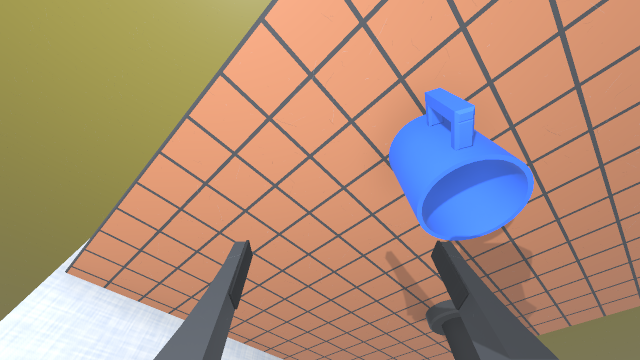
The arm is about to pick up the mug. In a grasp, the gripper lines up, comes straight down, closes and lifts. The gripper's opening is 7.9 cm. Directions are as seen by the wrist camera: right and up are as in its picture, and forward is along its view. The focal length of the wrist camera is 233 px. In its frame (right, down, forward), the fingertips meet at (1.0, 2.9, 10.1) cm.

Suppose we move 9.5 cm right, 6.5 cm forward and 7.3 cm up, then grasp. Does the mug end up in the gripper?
Yes

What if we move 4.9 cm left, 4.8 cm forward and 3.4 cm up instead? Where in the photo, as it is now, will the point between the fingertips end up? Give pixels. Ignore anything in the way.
(259, 173)

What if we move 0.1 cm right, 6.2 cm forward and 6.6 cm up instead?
(334, 128)

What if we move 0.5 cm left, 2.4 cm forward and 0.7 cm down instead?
(329, 248)

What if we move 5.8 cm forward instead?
(334, 223)
